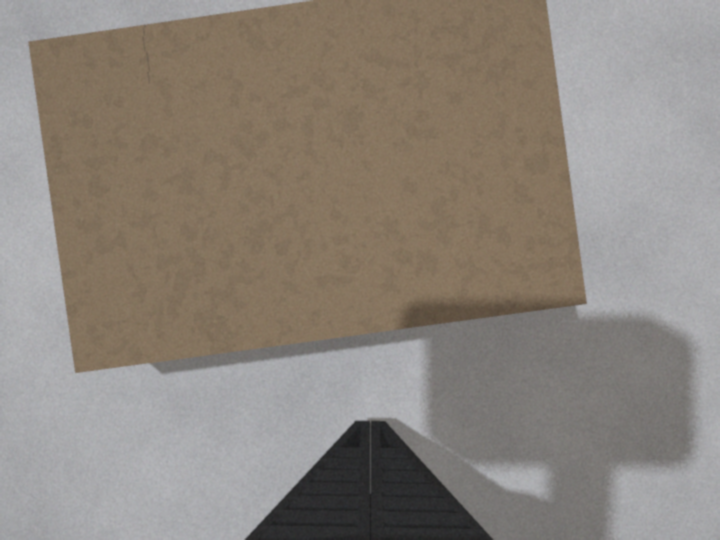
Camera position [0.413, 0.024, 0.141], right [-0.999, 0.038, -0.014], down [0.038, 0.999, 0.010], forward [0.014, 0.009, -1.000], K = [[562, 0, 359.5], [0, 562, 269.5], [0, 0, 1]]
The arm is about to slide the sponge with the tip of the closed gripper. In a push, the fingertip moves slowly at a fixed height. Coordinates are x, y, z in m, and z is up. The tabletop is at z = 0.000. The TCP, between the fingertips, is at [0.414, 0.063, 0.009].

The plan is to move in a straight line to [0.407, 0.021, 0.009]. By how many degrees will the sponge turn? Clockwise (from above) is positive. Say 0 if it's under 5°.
-13
